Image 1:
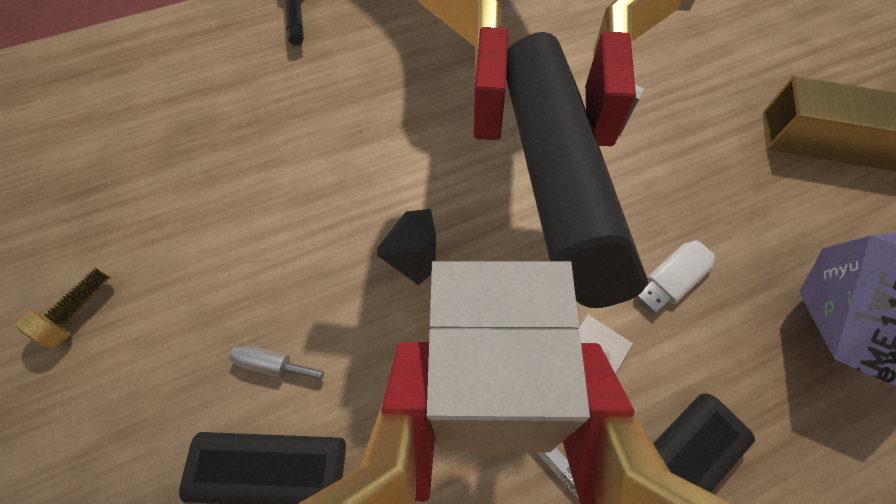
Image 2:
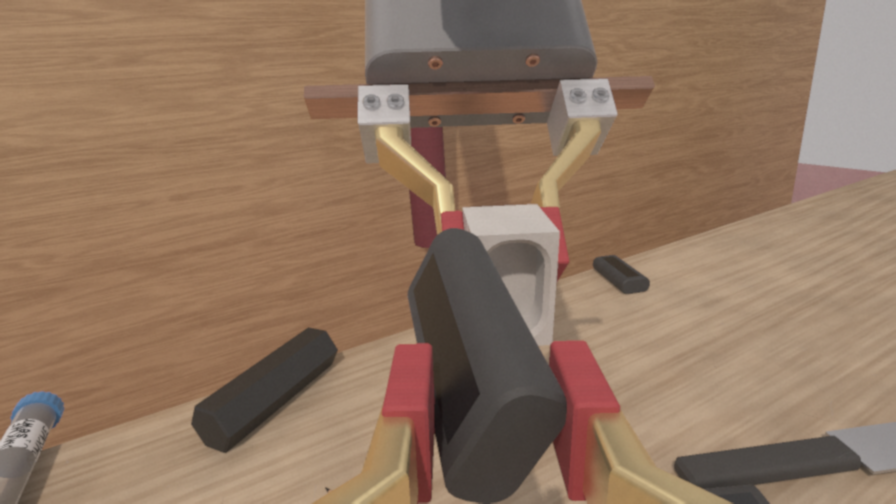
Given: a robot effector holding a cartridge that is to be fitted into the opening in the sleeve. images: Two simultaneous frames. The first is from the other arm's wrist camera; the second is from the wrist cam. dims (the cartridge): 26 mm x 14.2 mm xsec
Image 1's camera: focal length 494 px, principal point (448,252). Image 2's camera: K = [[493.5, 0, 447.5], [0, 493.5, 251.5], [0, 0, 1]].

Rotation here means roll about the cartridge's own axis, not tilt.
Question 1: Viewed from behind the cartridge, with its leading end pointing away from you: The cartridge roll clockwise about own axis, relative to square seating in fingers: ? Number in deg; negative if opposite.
28
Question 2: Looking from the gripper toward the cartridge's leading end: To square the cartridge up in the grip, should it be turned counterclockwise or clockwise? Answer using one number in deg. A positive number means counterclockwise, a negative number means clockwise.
28
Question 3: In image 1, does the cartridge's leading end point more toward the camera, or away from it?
toward
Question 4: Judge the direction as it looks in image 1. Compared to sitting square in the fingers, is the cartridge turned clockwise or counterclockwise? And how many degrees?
28° counterclockwise
